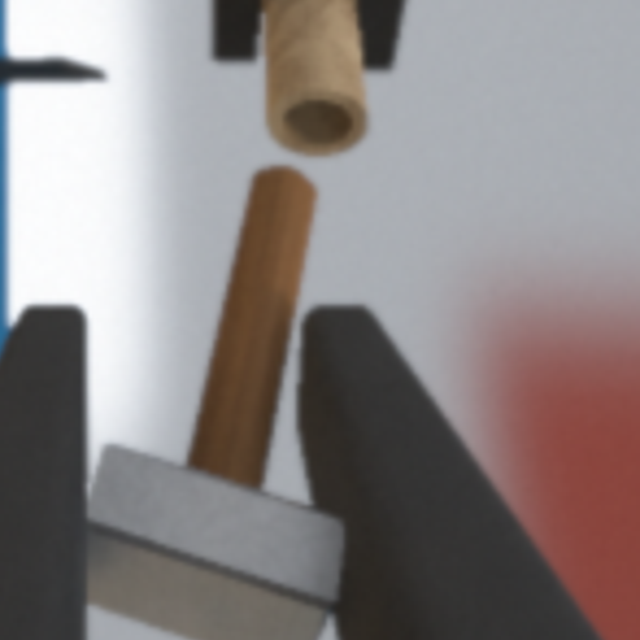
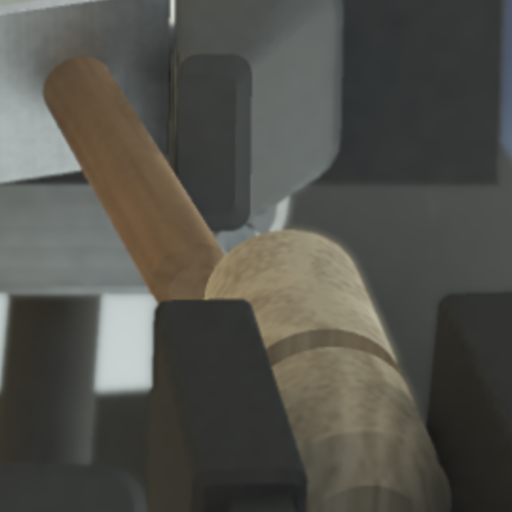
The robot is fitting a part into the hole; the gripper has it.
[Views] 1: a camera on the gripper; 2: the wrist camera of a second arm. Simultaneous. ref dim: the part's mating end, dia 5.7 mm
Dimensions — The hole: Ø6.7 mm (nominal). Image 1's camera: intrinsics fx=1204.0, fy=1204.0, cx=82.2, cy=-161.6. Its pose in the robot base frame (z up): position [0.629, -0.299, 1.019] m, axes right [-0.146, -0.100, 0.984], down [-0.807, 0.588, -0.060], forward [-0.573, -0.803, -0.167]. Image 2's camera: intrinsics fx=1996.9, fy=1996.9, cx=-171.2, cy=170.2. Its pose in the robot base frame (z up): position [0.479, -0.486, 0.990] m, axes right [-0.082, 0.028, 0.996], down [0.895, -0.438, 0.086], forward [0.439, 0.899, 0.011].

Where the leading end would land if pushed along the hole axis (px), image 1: (282, 85)
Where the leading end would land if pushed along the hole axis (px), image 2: (218, 370)
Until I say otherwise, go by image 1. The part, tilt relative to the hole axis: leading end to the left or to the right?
Right
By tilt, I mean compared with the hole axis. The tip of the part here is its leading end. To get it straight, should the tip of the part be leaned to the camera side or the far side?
Lean it 4° to the far side.
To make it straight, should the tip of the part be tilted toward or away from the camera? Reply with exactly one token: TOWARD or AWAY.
AWAY
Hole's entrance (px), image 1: (317, 123)
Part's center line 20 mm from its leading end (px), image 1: (239, 402)
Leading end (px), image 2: (195, 287)
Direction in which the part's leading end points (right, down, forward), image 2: [0.18, 0.51, -0.84]
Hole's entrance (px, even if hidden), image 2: (282, 298)
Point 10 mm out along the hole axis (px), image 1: (323, 210)
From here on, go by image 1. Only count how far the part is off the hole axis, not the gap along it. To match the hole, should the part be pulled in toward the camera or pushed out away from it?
Pushed out
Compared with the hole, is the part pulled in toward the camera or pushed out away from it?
Pulled in
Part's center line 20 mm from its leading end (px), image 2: (108, 140)
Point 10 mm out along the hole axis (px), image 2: (256, 224)
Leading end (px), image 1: (286, 177)
